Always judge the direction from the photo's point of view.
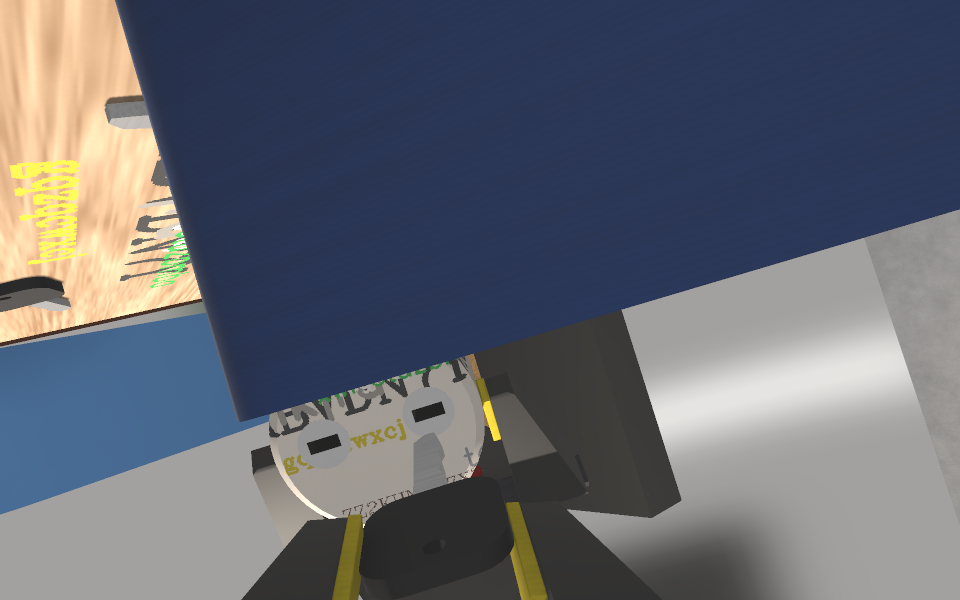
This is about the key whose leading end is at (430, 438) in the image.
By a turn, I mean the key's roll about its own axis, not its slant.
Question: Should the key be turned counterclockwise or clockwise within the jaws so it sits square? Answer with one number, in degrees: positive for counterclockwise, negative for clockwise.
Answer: -14.1

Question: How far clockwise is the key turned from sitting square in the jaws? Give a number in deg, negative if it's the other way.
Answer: -14.1
